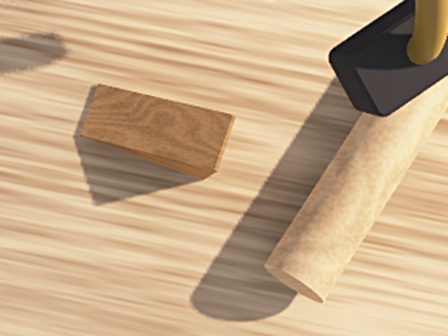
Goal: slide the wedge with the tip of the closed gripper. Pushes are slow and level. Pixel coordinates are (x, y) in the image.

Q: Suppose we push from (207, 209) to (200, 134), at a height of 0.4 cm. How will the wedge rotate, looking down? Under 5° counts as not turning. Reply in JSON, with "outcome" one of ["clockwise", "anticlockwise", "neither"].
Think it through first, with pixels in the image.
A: In the image, it goes mostly up.
The center of mass is at (172, 134). Projected to the push's height, it's at (169, 137).
The push's line passes right of the center of mass.
Pushing up, right of the center of mass, turns it counterclockwise.
Answer: {"outcome": "anticlockwise"}
